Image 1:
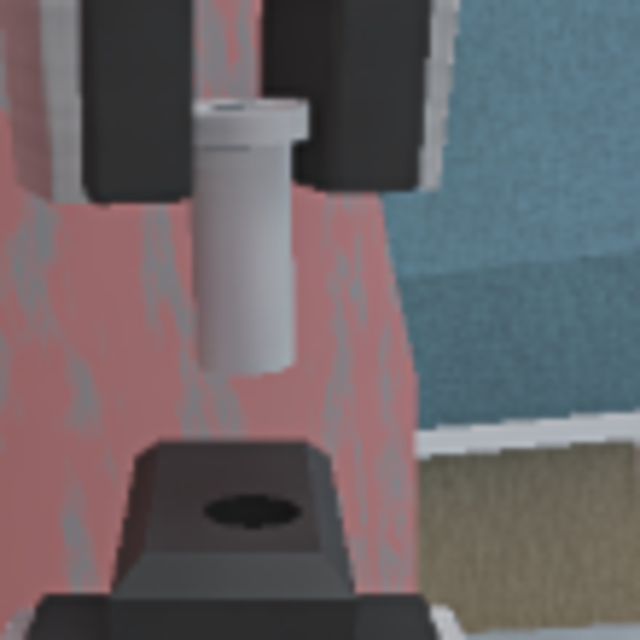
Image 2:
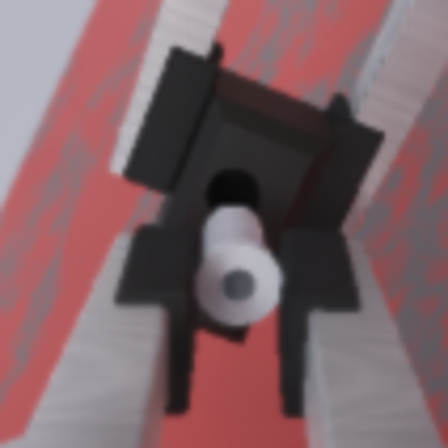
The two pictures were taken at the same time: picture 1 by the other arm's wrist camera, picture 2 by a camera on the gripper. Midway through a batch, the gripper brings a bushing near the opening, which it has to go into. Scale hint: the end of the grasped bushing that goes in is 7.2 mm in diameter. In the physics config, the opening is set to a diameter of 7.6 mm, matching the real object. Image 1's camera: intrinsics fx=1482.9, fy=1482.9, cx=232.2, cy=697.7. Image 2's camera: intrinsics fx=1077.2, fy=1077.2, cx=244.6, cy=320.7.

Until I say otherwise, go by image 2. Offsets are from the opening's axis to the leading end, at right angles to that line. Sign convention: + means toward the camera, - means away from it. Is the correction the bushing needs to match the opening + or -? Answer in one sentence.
The correction is +.
